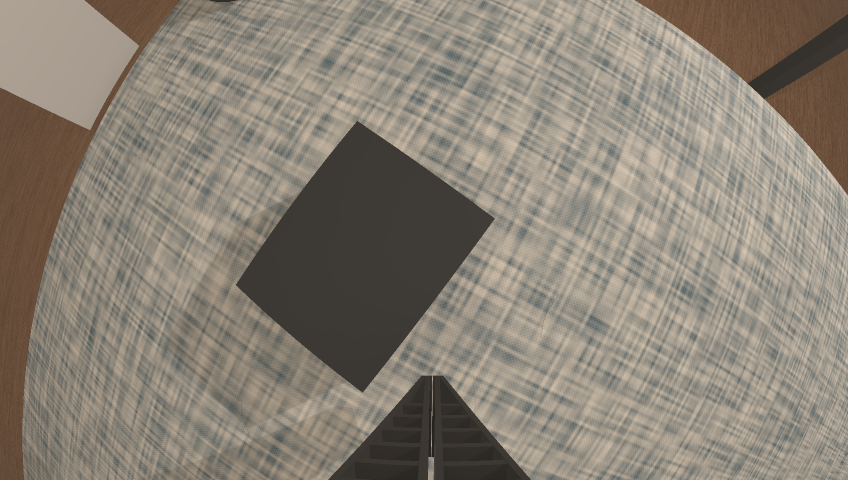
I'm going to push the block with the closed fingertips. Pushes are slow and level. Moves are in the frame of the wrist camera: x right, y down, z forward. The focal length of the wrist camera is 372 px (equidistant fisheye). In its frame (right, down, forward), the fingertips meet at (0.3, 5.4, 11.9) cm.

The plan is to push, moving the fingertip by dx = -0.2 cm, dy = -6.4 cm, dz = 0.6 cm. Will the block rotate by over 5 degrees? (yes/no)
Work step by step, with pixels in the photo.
The push goes from (432, 398) to (425, 211).
In the photo, it goes mostly up.
The center of mass is at (368, 257).
The push's line passes right of the center of mass.
Pushing up, right of the center of mass, turns it counterclockwise.
Answer: yes
